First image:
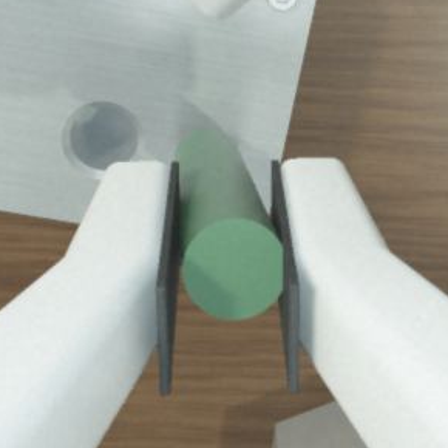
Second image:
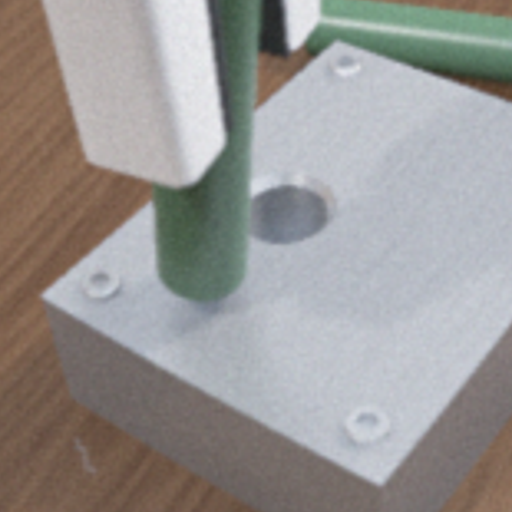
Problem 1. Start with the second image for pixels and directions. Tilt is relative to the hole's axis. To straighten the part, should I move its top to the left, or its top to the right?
Top to the left
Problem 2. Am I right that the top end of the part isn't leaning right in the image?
No
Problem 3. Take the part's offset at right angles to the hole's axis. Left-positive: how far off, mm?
11 mm
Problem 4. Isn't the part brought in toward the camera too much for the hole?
Yes
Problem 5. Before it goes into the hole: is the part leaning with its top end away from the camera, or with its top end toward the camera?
toward
